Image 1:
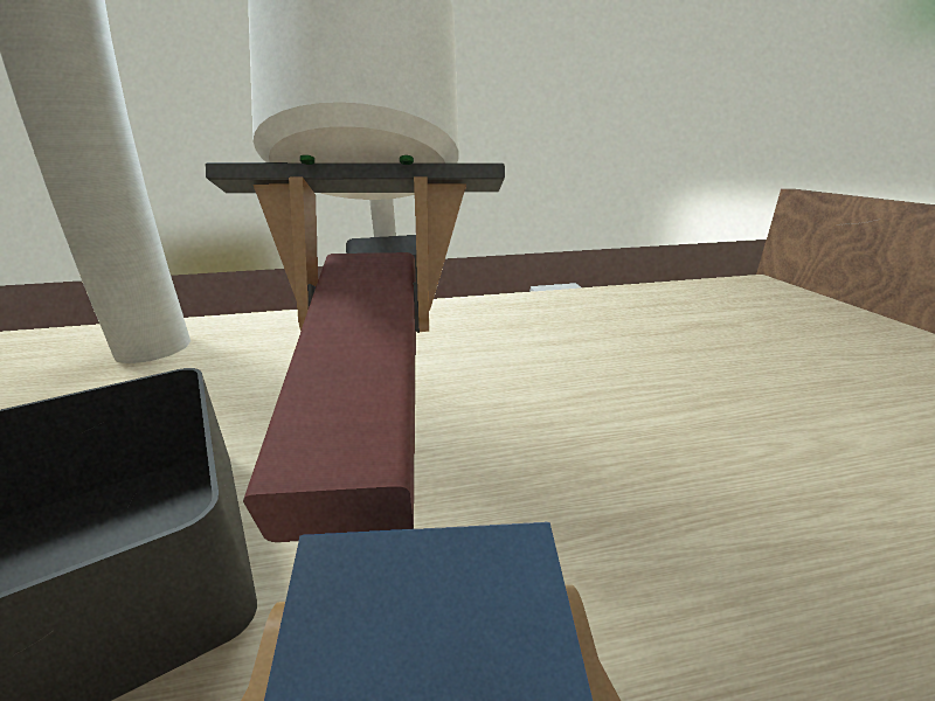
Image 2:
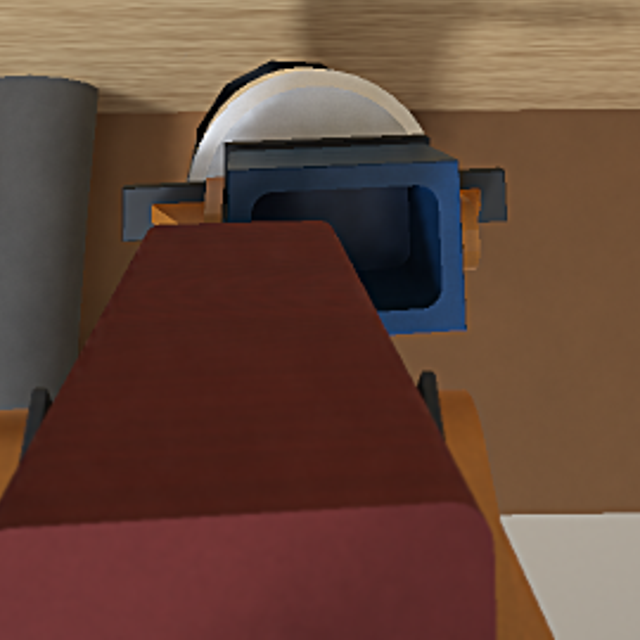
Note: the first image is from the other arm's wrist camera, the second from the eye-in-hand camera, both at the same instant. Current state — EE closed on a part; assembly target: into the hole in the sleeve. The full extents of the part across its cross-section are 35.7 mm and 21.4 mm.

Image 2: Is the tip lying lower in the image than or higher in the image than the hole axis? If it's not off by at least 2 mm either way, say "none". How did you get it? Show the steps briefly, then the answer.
Tip at [240, 282], hole at [347, 250]
Gap along the axis ≈ 11.5 mm
Pushed straight in, it lands at [240, 267]
Its miss has a component of 14.3 px toward the bottom of the picture
Scale that way ≈ 5.19 px/mm
Offset = 14.3 / 5.19 = 2.8 mm
Final answer: lower
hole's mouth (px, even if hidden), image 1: [428, 565]
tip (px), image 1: [334, 516]
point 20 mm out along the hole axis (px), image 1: [427, 484]
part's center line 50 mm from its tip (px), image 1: [357, 368]
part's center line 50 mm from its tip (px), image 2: [238, 378]
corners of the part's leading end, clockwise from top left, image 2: [144, 224], [335, 220], [335, 339], [140, 346]
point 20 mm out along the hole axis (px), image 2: [360, 274]
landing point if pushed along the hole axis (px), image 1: [325, 567]
